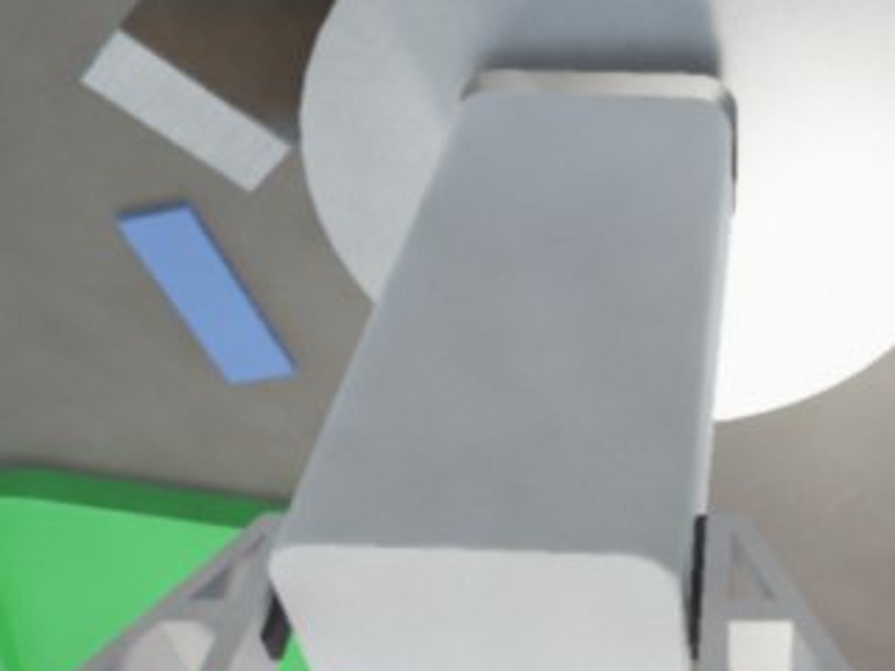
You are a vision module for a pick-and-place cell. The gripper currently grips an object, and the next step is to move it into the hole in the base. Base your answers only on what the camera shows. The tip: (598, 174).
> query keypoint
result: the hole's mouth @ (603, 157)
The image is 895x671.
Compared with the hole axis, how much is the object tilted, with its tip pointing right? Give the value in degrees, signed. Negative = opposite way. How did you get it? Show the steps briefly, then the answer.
Tip at (598, 174)
50 mm back along its center line: (545, 393)
If it were straight, that would be at (560, 394)
The difference has a component of 15.4 px left
At about 7.66 px/mm, that's 15.4 / 7.66 = 2.0 mm
Its back end leans asin(2.0 / 50) = 2° that way, so its tip points right
=> 2

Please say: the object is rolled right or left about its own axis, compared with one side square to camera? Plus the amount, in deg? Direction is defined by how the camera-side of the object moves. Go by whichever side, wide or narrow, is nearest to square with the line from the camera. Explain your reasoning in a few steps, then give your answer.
Across its tip, its midline runs from (465, 171) to (732, 177)
Square to the camera, that would run from (464, 140) to (727, 207)
So it's rolled about 16° left
=> 16° left

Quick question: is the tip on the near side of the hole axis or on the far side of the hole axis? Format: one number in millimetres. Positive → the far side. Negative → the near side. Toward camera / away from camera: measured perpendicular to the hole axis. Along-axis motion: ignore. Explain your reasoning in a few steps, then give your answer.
Tip at (598, 174), hole at (603, 157)
Gap along the axis ≈ 6.9 mm
Pushed straight in, it lands at (602, 150)
Its miss has a component of 6.1 px to the near side
Scale that way ≈ 4.94 px/mm
Offset = 6.1 / 4.94 = 1.2 mm
=> -1.2

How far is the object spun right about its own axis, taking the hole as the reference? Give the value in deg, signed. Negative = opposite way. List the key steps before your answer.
Across its tip, its midline runs from (465, 171) to (732, 177)
Matched to the hole, that would run from (464, 168) to (732, 180)
So it's rolled about 2° left
=> -2

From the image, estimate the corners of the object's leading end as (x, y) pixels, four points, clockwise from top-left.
(449, 89), (730, 95), (733, 251), (479, 245)

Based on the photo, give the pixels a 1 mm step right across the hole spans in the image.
6.0

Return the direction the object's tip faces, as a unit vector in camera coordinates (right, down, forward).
[0.04, -0.66, 0.75]

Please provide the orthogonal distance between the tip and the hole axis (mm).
1.3
